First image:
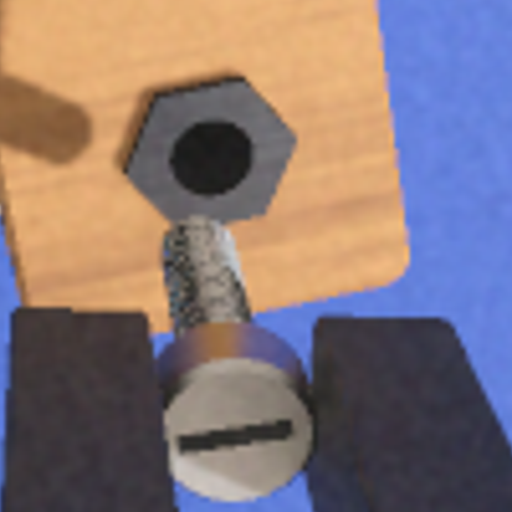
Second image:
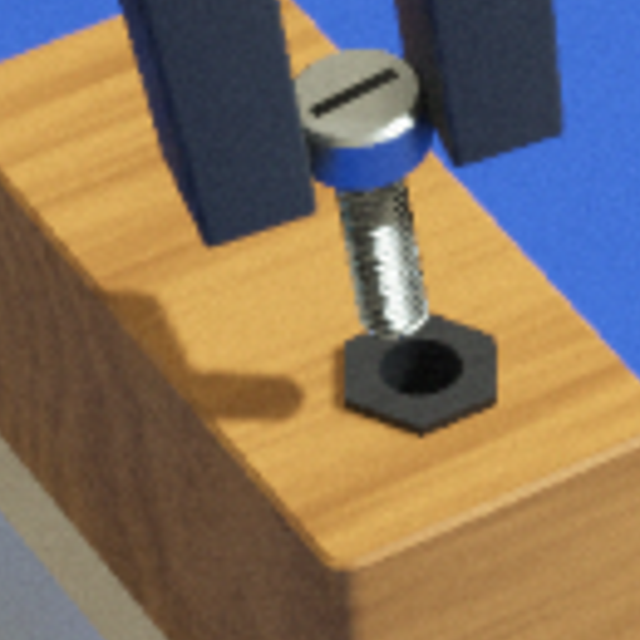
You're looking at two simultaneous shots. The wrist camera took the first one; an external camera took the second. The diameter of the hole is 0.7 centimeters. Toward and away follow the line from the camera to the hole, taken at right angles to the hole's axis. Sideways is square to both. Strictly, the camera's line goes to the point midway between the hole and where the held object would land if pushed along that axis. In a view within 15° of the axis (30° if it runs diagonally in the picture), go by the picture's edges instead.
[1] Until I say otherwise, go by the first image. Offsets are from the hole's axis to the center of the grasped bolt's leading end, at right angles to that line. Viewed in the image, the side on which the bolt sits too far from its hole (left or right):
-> Left
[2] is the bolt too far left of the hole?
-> yes
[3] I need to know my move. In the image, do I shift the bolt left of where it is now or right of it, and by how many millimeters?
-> Right of it, 3.9 mm
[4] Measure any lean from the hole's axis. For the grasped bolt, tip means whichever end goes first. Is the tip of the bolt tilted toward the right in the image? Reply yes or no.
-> yes
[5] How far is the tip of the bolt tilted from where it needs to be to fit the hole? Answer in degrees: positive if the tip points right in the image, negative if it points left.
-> +5°
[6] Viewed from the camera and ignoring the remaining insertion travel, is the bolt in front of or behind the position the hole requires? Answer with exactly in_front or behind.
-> behind
